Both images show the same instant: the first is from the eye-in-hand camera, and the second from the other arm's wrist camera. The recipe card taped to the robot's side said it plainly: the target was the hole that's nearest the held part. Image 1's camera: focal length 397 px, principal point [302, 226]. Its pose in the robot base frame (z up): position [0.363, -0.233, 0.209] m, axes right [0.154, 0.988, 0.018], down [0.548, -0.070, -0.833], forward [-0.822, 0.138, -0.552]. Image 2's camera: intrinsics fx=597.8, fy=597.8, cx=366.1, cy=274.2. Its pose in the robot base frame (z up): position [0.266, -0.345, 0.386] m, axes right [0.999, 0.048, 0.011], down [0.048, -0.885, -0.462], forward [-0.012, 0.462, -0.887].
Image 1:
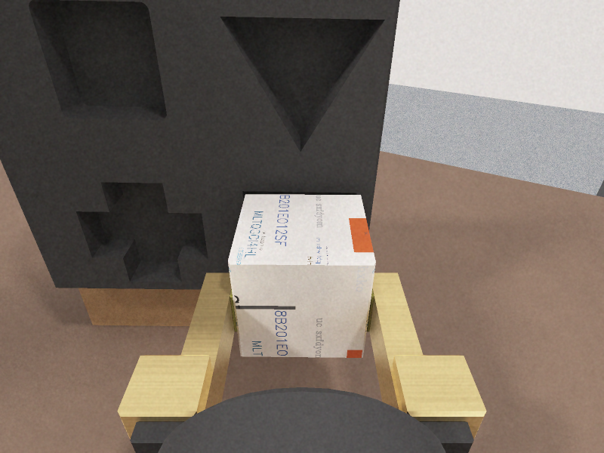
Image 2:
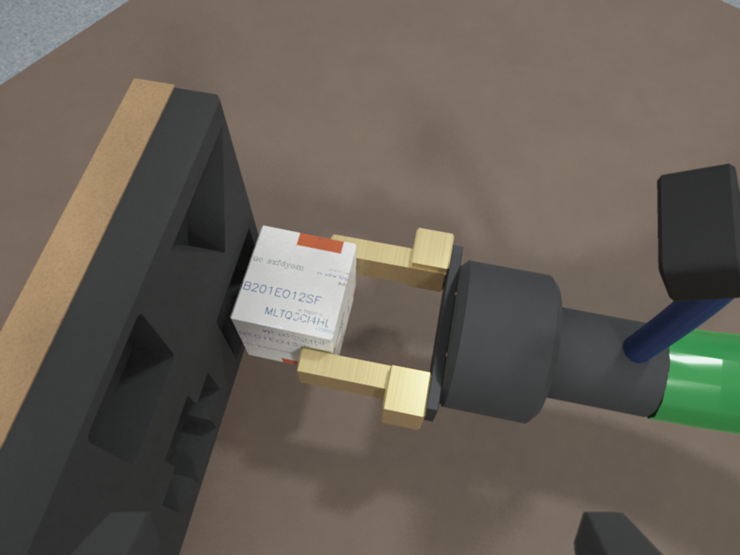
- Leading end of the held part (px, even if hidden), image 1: [303, 240]
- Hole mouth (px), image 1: [298, 238]
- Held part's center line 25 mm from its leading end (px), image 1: [302, 272]
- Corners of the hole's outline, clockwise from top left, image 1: [242, 191], [356, 192], [347, 279], [248, 278]
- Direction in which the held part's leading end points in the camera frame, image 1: [0.01, -0.56, 0.83]
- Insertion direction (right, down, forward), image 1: [0.00, -0.55, 0.83]
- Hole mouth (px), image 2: [242, 296]
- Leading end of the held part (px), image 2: [254, 292]
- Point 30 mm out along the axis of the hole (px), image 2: [295, 306]
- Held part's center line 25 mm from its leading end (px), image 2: [298, 301]
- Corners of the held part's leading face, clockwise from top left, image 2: [261, 227], [273, 272], [247, 352], [230, 317]
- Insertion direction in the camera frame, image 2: [-0.98, -0.18, 0.08]
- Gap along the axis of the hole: 6.6 mm
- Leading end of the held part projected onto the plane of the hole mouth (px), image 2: [242, 289]
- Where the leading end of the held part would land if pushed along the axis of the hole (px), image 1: [302, 232]
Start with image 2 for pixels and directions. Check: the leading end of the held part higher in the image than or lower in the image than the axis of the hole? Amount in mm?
3.4 mm higher
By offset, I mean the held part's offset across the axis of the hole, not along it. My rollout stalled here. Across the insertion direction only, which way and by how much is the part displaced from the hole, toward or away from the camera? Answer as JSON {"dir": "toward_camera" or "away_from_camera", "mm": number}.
{"dir": "toward_camera", "mm": 2.7}
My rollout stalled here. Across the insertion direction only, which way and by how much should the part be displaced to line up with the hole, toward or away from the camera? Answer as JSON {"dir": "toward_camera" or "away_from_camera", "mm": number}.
{"dir": "away_from_camera", "mm": 2.7}
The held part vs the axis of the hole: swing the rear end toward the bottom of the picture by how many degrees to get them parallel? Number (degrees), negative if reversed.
-1
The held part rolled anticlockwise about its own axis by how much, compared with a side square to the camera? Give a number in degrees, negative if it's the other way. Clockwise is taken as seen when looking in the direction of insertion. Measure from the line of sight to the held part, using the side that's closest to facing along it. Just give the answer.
-22
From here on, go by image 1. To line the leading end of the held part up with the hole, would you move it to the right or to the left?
Left
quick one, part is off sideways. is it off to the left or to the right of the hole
to the right
